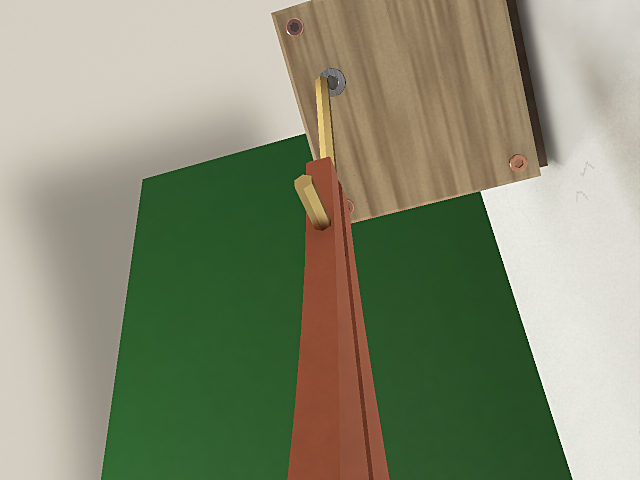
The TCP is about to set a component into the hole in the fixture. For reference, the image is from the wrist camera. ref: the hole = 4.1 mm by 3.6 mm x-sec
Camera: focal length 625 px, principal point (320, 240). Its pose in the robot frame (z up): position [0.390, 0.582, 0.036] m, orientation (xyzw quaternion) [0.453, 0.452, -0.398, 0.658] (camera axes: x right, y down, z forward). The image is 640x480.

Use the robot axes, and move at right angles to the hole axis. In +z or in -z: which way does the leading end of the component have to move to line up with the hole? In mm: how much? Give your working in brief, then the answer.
Move right ≈ 2.2 mm, along [0.28, 0.00, -0.96]
Move down in the image ≈ 0.5 mm, along [0.96, -0.01, 0.28]
z: 2.2 × -0.96 + 0.5 × 0.28 = -2.0 mm
Answer: -z, 2.0 mm

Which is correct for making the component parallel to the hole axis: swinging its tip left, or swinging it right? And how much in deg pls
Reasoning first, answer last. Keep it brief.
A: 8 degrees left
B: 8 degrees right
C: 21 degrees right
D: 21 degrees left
Tip at (321, 81)
20 mm back along its center line: (325, 128)
If it were straight, that would be at (312, 84)
The difference has a component of 11.4 px right
At about 4.15 px/mm, that's 11.4 / 4.15 = 2.7 mm
Its rear end leans asin(2.7 / 20) = 8° that way, so its tip points left
Answer: B

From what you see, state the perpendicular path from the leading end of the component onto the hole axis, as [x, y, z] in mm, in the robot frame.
[1.1, 0.0, -2.0]

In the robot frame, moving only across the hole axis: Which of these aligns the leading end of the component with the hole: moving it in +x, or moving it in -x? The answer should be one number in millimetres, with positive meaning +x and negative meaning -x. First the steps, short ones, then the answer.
Move right ≈ 2.2 mm, along [0.28, 0.00, -0.96]
Move down in the image ≈ 0.5 mm, along [0.96, -0.01, 0.28]
x: 2.2 × 0.28 + 0.5 × 0.96 = 1.1 mm
Answer: +1.1

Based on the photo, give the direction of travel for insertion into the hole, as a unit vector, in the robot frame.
[-0.01, -1.00, 0.00]

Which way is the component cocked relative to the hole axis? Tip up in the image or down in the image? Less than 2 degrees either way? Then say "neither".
up

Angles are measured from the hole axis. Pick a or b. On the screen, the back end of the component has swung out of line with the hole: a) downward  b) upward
a
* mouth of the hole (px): (331, 82)
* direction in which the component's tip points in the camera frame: [-0.04, -0.75, 0.66]
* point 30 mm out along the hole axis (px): (318, 88)
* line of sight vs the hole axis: 6 degrees

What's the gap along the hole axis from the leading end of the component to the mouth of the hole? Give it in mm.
Unclear when looking along the axis: about 0 to 11 mm. A look from the side would settle it.
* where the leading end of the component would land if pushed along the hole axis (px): (323, 80)
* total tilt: 33 degrees
